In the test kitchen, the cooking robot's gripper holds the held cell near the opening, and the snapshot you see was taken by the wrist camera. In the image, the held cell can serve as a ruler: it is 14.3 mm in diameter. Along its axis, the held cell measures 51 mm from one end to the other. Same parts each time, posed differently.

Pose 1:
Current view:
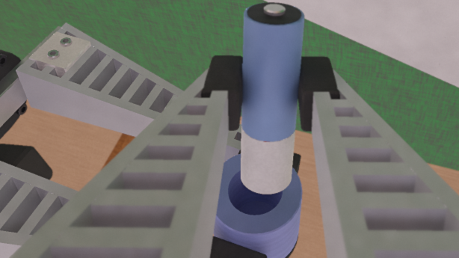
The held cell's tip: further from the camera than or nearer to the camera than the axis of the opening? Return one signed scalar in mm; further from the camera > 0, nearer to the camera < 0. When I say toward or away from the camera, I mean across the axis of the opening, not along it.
-6.0

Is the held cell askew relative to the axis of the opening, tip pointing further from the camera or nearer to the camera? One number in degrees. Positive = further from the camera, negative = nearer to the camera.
-14.9

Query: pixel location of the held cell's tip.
[266, 176]

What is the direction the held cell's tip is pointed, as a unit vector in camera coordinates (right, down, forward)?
[-0.05, 0.89, 0.45]

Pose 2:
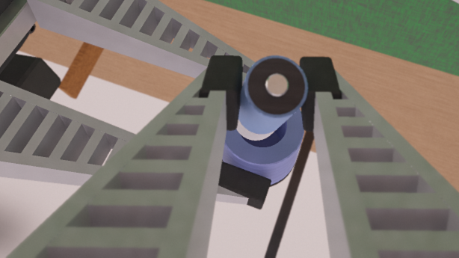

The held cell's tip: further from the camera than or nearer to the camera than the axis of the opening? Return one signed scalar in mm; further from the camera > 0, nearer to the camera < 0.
-3.6

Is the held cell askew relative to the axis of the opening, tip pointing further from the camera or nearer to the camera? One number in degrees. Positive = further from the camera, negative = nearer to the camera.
16.1

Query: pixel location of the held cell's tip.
[255, 117]

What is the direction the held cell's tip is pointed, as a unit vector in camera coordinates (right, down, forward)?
[-0.13, 0.29, 0.95]

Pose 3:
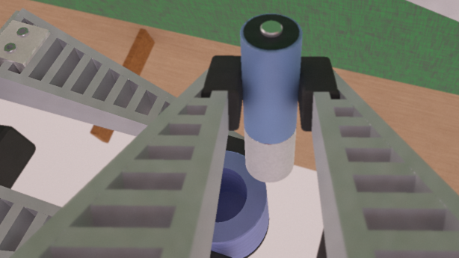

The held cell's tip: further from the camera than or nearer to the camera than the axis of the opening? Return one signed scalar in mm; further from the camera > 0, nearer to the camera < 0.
1.3

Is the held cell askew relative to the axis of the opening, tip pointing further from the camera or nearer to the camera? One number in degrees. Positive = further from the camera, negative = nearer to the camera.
-11.5

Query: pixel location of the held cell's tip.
[269, 162]

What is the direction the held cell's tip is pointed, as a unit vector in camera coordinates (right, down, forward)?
[-0.01, 0.76, 0.65]
